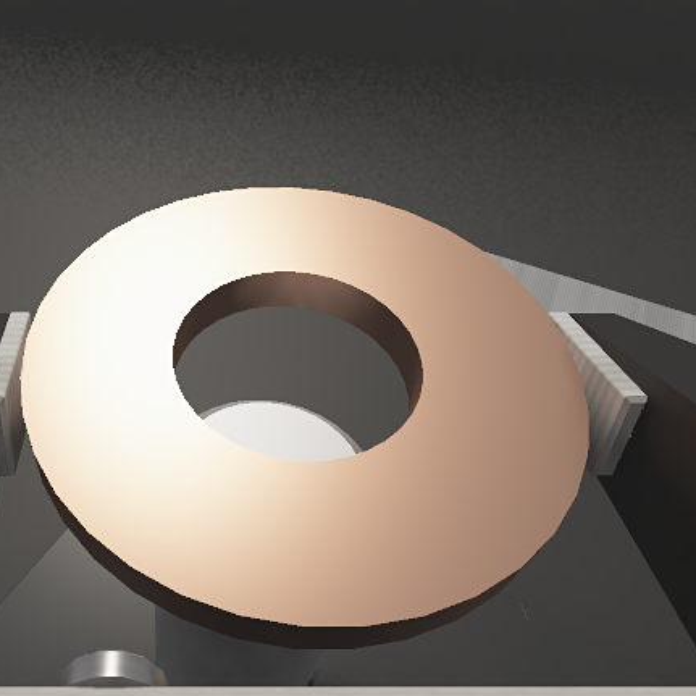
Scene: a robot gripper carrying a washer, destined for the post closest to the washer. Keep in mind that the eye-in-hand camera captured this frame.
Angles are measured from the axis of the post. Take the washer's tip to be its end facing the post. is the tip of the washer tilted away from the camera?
yes

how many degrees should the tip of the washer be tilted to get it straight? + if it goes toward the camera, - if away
+2°

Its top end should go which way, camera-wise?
Away from the camera.

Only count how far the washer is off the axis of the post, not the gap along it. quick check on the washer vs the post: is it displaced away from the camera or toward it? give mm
away from the camera, 11.8 mm

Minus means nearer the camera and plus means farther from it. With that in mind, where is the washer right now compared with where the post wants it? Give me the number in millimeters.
+11.8 mm
